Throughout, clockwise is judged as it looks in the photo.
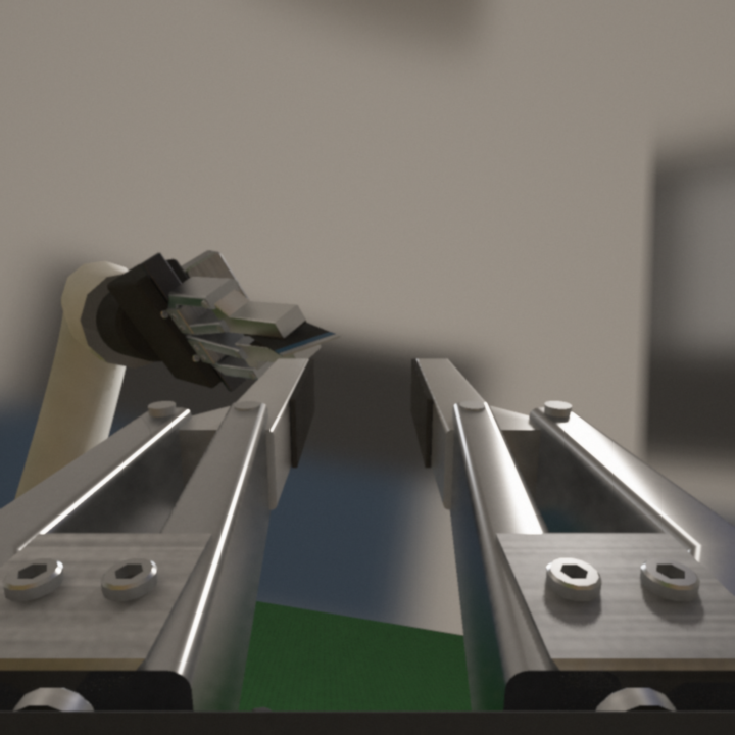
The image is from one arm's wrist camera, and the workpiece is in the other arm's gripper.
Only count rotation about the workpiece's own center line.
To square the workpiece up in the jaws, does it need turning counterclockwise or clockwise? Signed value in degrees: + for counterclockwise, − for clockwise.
17
